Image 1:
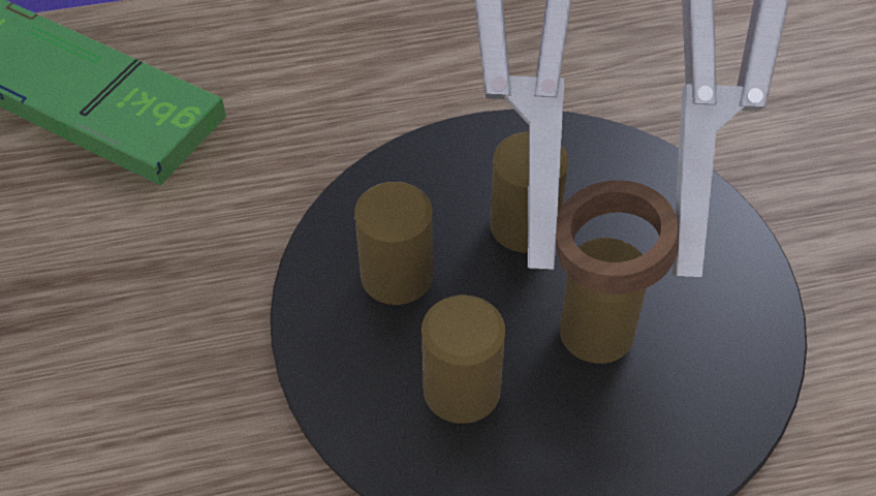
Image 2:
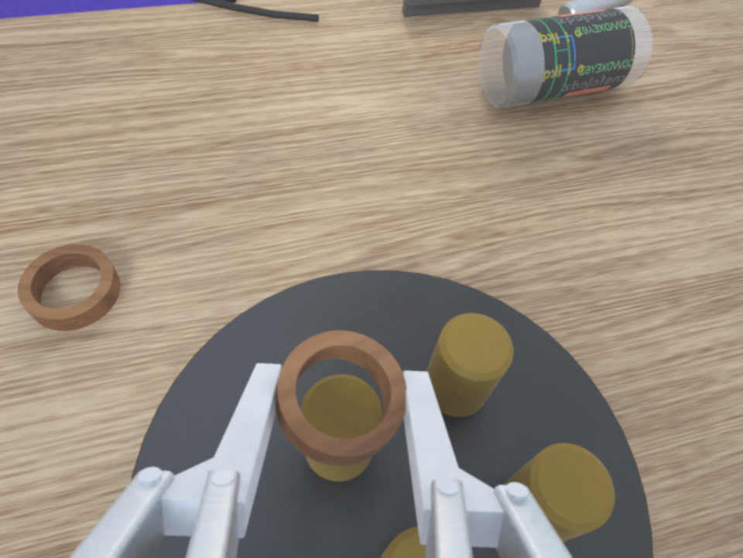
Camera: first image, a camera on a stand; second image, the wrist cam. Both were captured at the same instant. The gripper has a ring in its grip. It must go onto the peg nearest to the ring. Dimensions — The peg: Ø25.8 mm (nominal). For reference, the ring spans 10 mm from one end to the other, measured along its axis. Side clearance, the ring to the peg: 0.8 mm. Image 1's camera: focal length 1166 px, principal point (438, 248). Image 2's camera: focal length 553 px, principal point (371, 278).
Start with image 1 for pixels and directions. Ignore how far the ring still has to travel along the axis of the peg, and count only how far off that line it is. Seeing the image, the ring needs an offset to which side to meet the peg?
The left
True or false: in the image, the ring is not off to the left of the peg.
True
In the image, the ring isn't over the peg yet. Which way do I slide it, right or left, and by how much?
Left, 1.0 mm
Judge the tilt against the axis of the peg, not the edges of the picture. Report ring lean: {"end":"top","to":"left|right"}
{"end":"top","to":"left"}
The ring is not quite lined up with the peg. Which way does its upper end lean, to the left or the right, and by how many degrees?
To the left, 8°
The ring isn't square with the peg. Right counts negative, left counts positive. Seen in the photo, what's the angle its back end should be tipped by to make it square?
-8°
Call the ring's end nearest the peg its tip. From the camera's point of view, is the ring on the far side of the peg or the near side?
The far side
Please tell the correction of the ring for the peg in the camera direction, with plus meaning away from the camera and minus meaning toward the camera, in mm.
-0.9 mm
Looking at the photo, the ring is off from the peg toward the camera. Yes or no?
No
